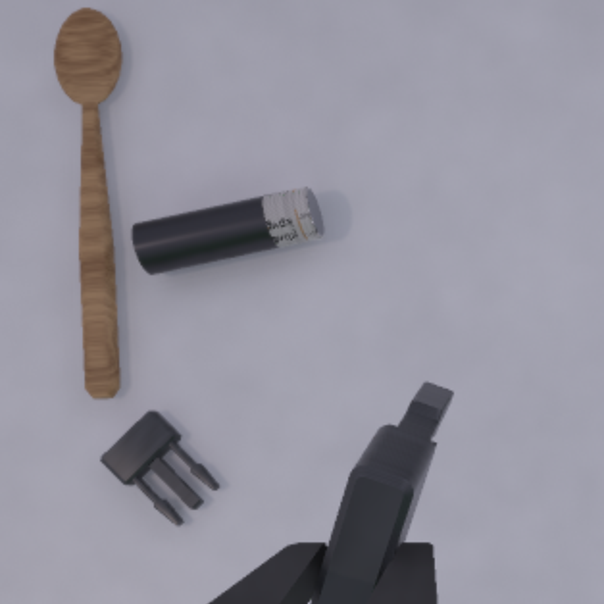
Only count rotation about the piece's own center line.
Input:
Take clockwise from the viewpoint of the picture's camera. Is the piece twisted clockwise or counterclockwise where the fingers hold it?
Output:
Clockwise
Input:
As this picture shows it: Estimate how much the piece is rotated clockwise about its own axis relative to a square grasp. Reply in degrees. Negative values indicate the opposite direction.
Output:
21
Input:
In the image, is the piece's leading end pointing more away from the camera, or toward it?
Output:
Away
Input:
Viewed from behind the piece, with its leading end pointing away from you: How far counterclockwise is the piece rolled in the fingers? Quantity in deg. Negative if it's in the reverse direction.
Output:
-21
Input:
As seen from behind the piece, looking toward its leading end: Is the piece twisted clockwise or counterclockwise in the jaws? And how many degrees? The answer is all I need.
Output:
Clockwise, 21°
